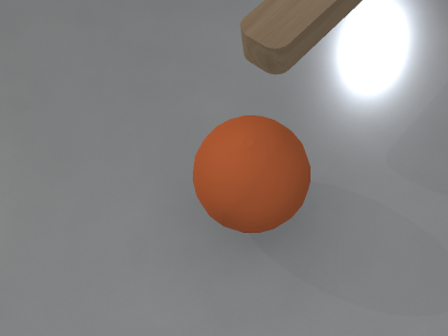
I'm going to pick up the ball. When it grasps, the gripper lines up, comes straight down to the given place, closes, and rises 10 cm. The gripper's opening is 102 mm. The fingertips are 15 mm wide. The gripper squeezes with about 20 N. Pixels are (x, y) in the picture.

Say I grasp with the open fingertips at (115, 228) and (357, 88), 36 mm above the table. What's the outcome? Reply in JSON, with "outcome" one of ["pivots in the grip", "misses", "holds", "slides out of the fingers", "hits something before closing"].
{"outcome": "slides out of the fingers"}
